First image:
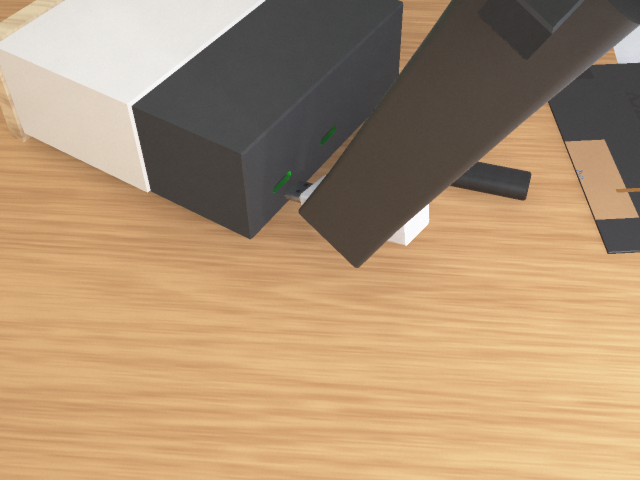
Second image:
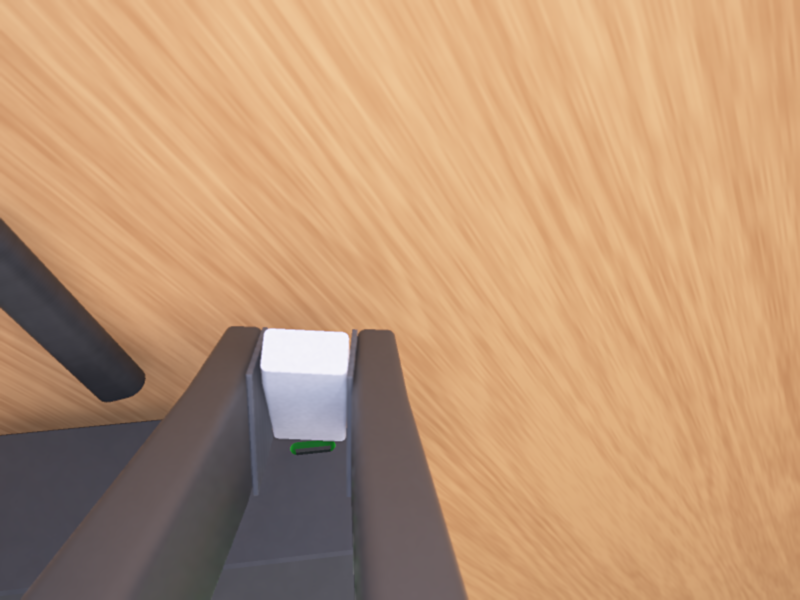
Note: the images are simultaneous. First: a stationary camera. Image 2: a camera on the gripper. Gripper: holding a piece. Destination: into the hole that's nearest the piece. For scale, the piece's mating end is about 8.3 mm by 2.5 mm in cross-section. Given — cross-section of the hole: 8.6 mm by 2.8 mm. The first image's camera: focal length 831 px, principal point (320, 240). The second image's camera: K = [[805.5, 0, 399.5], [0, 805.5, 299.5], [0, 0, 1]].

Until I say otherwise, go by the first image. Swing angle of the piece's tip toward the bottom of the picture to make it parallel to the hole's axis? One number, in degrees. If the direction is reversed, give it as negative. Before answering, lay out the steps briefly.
Tip at (292, 189)
30 mm back along its center line: (386, 215)
If it were straight, that would be at (387, 231)
The difference has a component of 14.2 px toward the top of the picture
At about 3.87 px/mm, that's 14.2 / 3.87 = 3.7 mm
Its back end leans asin(3.7 / 30) = 7° that way, so its tip points toward the bottom of the picture
=> -7
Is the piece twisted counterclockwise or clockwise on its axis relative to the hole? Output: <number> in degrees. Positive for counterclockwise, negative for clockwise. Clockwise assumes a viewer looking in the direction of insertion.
-8
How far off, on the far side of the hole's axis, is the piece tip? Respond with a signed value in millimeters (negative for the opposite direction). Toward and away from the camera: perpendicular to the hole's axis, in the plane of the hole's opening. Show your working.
The first image: tip at (292, 189), hole at (282, 182)
The second image: tip at (311, 433), hole at (312, 447)
Let g be the gap along the axis, d the offset away from the first image's camera, and s the offset downward in the first image
s ≈ 0.6 mm
In the first image it looks 3.5 mm out along the axis: 0.9 g + 0.44 d = 3.5
In the second image it looks 0.0 mm across the axis (right is positive): -0.64 d + 0.77 s = 0.0
Solving: g = 3.5 mm, d = 0.7 mm
=> 0.7
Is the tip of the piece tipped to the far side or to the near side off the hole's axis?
far side
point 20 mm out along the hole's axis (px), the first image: (343, 209)
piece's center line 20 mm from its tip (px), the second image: (308, 397)
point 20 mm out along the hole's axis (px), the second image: (307, 391)
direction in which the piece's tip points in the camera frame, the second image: [-0.07, 0.45, 0.89]
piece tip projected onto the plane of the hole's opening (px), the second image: (312, 442)
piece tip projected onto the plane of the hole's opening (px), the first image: (282, 184)
